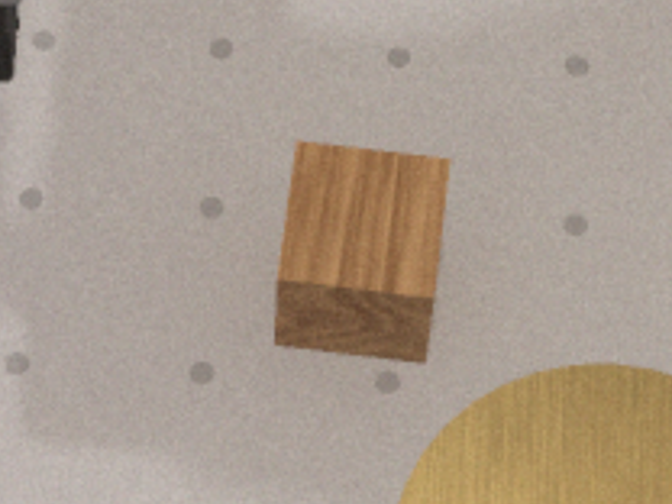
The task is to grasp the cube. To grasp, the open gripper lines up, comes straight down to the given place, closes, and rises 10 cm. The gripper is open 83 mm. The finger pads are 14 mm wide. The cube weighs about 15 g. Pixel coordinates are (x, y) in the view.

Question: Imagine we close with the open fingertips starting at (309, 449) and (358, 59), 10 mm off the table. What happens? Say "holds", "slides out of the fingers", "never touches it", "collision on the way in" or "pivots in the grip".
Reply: holds
